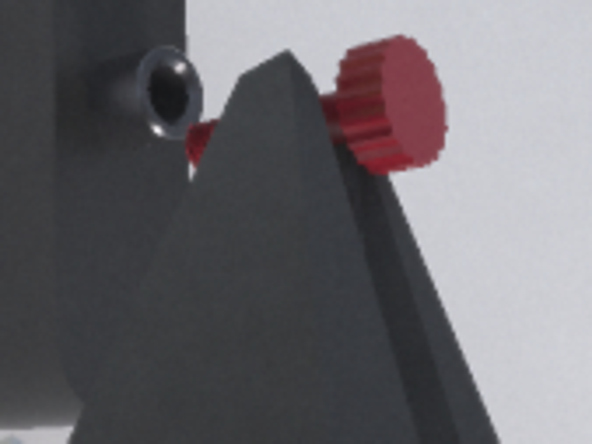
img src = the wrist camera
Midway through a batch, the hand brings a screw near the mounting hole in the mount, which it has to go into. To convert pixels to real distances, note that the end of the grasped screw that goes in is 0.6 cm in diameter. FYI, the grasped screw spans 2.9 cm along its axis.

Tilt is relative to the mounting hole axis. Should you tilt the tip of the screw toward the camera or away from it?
away

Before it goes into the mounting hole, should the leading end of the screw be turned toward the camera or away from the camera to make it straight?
away

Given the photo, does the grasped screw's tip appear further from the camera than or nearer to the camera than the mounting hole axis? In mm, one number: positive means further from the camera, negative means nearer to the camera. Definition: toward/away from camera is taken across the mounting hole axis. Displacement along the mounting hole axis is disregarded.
-3.8

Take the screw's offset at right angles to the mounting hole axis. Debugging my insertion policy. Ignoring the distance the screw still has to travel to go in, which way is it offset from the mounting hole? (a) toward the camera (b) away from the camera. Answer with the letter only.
a

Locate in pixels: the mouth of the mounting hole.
(173,92)

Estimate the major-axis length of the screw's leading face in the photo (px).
50

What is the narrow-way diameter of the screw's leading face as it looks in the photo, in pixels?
28

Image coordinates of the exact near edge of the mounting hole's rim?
(153,96)

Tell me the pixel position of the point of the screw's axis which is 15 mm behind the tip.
(307,124)

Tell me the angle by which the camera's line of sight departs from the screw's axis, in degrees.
55

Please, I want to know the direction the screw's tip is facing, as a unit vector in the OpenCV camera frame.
[-0.83, 0.18, 0.53]

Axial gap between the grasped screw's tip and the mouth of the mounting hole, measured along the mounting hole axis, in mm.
5.6 mm

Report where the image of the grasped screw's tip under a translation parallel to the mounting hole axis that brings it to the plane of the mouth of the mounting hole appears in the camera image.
(164,155)

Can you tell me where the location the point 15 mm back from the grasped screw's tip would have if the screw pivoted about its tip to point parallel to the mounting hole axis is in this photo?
(296,128)

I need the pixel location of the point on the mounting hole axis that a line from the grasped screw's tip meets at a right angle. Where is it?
(206,84)

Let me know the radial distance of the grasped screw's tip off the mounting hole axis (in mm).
8.0
